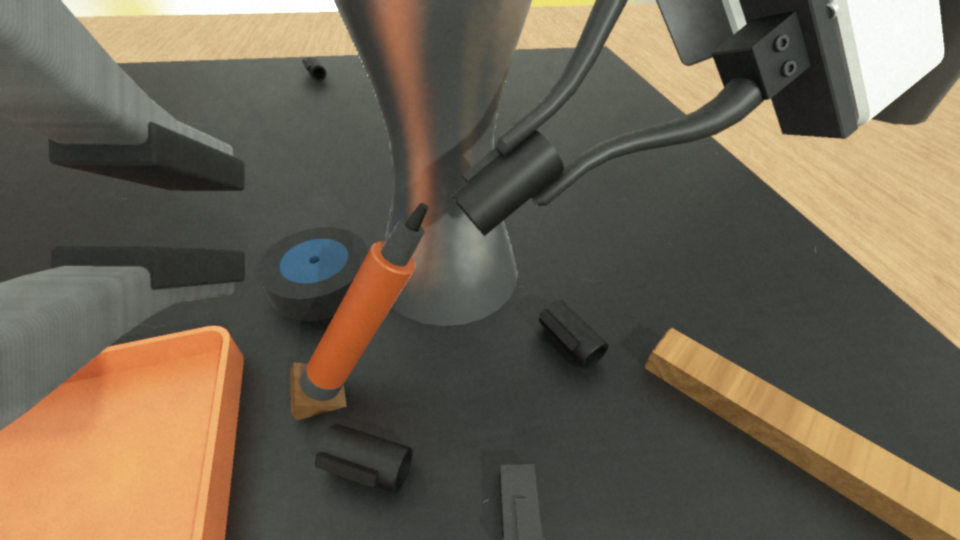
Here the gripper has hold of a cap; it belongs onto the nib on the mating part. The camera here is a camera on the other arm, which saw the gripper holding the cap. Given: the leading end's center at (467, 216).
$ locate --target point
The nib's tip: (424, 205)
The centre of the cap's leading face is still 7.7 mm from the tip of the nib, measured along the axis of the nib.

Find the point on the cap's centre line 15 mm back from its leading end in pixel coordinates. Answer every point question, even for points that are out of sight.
(507, 183)
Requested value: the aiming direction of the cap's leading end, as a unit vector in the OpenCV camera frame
[-0.77, 0.64, 0.03]
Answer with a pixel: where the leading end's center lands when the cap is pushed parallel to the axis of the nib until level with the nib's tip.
(454, 236)
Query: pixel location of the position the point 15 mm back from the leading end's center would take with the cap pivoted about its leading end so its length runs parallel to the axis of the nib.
(495, 173)
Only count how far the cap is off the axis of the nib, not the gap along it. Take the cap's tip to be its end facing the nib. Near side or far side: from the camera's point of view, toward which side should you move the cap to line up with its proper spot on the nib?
Far side
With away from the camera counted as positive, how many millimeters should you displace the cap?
7.1 mm
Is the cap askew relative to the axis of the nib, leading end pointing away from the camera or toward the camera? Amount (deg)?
23 deg toward
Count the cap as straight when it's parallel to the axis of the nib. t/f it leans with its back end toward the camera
false
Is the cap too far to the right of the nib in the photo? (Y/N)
Y
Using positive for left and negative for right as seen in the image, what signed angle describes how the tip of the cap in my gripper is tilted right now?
18°
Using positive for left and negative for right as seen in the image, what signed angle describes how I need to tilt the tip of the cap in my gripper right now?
-18°
